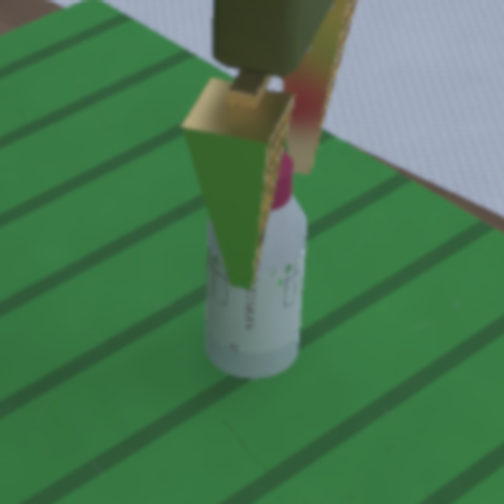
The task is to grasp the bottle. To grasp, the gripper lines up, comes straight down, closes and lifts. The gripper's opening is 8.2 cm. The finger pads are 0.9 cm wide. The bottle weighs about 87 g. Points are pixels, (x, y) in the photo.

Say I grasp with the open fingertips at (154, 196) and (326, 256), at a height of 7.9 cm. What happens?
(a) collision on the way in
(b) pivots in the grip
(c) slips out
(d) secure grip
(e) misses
c
